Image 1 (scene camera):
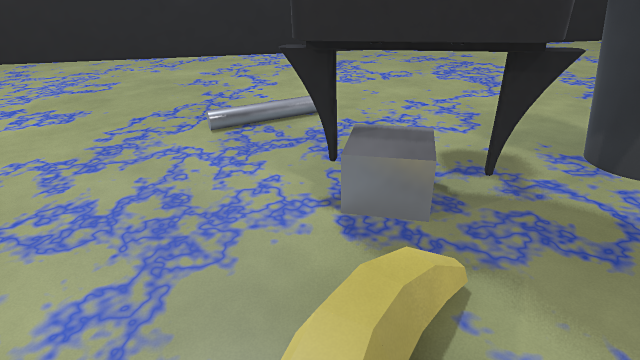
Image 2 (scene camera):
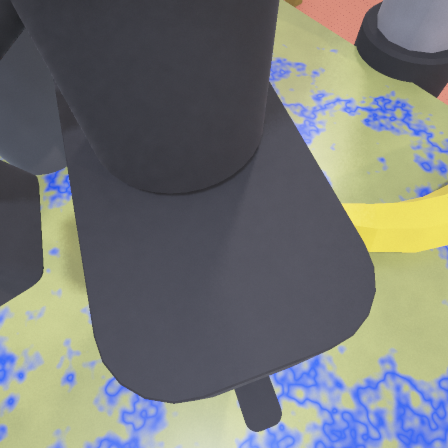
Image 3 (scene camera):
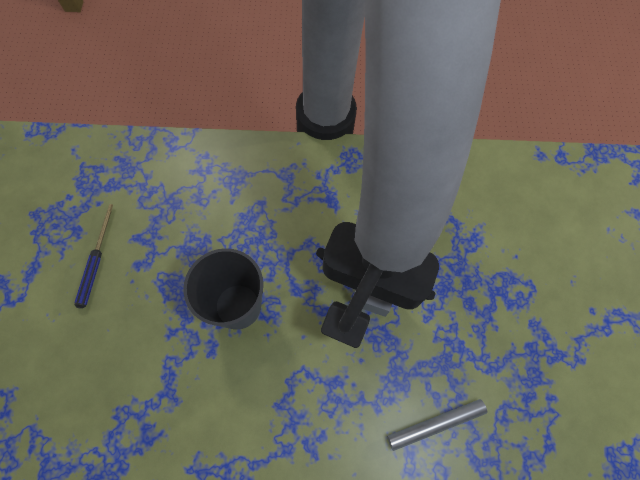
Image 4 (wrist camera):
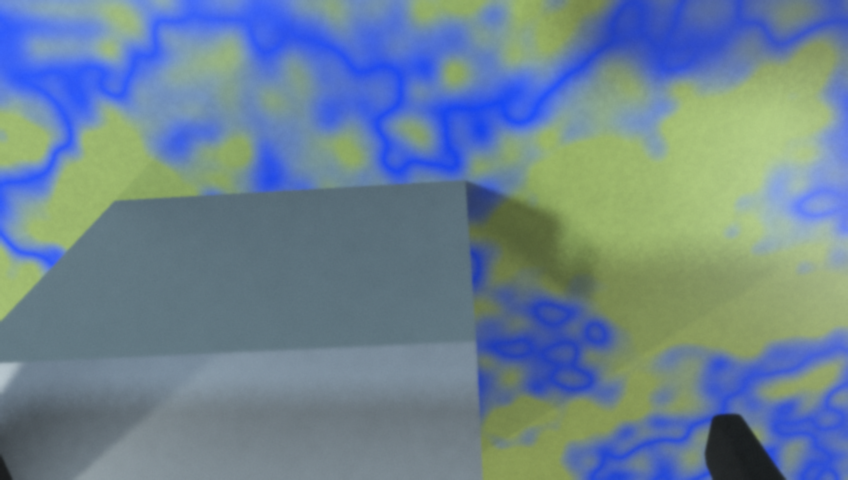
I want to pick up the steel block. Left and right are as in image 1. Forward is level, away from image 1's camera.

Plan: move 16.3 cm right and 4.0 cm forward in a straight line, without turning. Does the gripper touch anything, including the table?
Yes.
